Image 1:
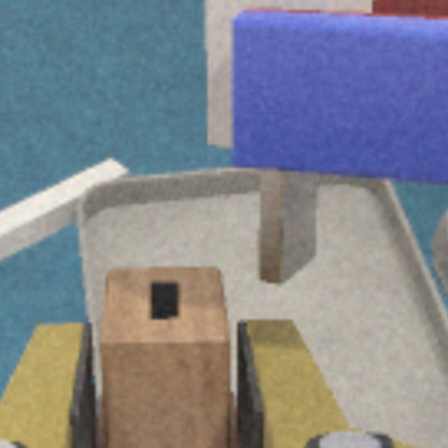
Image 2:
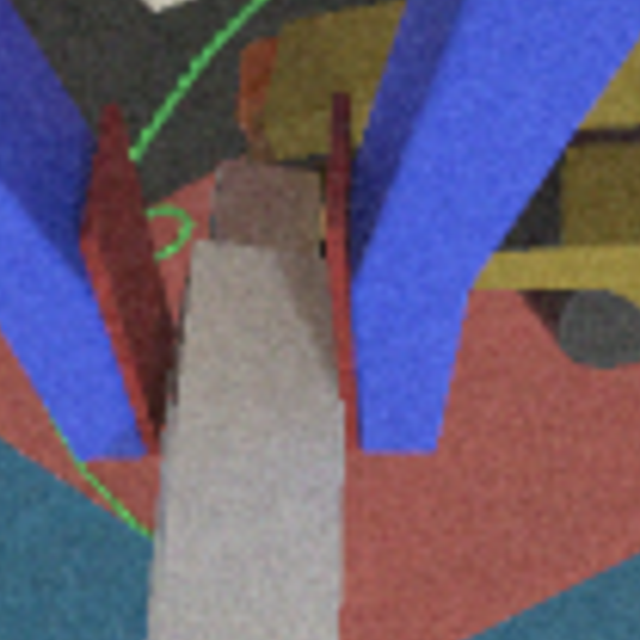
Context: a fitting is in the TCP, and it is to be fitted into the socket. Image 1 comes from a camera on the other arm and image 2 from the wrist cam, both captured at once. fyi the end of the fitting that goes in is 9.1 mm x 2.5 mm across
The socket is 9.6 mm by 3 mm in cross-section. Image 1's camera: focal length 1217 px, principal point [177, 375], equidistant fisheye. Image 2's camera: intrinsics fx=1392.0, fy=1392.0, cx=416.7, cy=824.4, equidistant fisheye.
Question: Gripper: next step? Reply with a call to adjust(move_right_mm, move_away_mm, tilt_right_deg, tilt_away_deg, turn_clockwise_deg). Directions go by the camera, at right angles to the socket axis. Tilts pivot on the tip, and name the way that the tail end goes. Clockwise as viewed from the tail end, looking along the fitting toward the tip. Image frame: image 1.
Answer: adjust(-12.3, -4.8, 0, 0, -29)

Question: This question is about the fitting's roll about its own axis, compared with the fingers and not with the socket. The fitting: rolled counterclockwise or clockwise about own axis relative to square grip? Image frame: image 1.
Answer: Clockwise
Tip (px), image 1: [288, 268]
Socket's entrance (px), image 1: [164, 299]
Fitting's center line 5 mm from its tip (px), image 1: [289, 222]
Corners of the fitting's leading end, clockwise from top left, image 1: [259, 281], [293, 253], [314, 257], [282, 285]
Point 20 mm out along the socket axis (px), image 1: [160, 99]
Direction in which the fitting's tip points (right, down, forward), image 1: [0.01, 0.90, 0.44]
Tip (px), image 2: [268, 174]
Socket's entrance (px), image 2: [352, 242]
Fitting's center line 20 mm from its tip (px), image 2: [254, 354]
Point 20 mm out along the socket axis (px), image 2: [347, 415]
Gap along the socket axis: 1.4 mm
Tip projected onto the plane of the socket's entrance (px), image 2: [269, 163]
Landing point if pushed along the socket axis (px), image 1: [287, 281]
